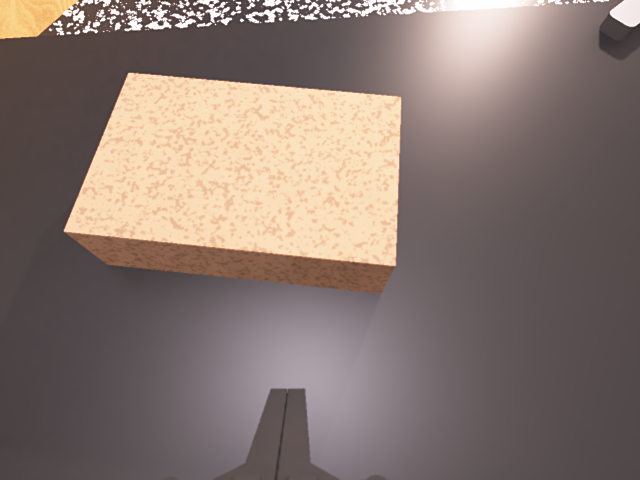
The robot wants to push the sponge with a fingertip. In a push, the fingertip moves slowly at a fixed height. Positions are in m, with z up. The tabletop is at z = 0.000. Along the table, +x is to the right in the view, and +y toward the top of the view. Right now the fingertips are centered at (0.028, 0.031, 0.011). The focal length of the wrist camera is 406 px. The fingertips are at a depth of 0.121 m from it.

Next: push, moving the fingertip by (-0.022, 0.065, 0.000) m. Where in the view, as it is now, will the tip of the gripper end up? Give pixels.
(233, 214)

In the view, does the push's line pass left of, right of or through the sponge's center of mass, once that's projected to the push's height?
Left of it

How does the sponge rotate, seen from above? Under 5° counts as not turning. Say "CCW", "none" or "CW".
CW

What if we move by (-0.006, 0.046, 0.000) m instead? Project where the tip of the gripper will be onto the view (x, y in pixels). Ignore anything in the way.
(276, 264)

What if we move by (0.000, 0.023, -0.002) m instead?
(290, 332)

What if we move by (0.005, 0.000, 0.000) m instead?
(303, 407)

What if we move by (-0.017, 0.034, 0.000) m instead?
(239, 296)

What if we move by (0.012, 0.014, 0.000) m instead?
(329, 360)
